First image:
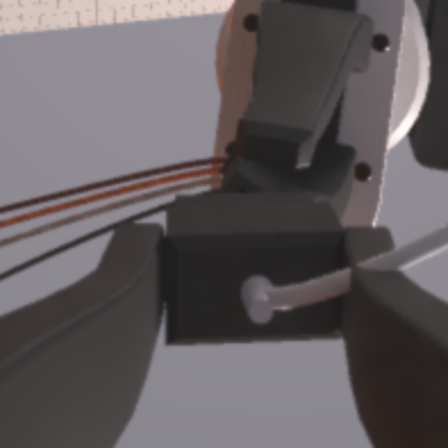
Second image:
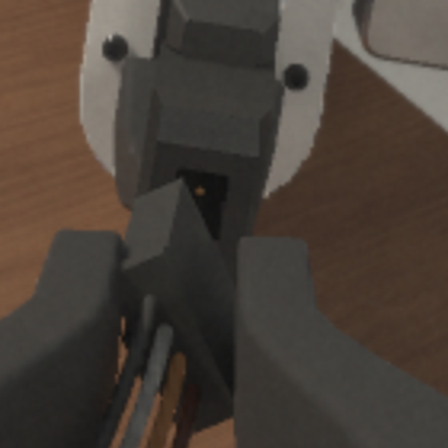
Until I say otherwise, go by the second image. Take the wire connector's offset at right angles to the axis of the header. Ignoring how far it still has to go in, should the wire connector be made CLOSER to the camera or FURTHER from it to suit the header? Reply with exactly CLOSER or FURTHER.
FURTHER
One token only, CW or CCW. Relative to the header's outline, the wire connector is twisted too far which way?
CCW
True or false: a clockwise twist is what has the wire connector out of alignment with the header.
False
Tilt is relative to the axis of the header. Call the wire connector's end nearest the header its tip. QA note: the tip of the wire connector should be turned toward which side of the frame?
Left
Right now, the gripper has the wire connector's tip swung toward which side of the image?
Right
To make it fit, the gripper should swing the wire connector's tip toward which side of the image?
Left
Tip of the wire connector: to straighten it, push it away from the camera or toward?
Toward
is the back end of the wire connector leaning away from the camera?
no
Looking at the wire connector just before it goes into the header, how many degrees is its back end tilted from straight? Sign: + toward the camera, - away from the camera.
+6.2°
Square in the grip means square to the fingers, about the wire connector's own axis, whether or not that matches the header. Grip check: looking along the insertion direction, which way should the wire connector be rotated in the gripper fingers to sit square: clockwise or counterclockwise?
Clockwise
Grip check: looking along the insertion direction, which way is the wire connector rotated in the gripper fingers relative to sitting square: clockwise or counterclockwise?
Counterclockwise
